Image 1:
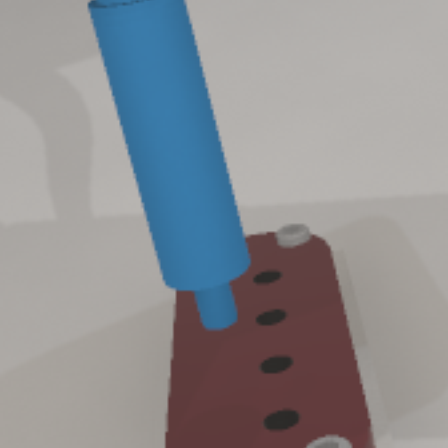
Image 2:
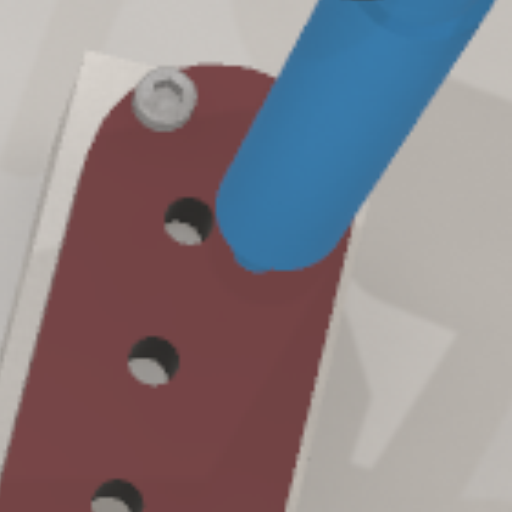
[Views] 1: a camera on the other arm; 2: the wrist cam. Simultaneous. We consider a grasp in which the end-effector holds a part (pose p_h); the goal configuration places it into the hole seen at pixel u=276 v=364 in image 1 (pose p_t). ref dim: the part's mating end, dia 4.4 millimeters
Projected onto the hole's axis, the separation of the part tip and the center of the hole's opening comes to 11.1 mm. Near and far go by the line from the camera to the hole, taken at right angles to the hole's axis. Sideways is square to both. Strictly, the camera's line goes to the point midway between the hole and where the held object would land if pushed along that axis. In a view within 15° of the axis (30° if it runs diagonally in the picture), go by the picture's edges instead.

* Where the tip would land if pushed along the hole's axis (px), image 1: [240, 398]
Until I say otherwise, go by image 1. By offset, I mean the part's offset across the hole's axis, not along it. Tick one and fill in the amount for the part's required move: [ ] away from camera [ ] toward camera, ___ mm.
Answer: Away from camera, 6.3 mm
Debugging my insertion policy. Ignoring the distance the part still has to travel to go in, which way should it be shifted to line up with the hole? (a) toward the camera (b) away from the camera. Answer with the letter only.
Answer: b
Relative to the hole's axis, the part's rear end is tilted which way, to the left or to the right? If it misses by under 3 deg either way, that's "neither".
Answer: neither
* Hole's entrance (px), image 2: [153, 360]
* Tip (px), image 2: [257, 248]
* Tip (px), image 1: [220, 321]
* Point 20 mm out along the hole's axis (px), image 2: [208, 259]
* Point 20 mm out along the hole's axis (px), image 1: [242, 225]
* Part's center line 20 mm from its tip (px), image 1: [179, 166]
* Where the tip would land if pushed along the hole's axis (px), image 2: [224, 305]
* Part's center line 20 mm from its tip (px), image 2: [331, 124]
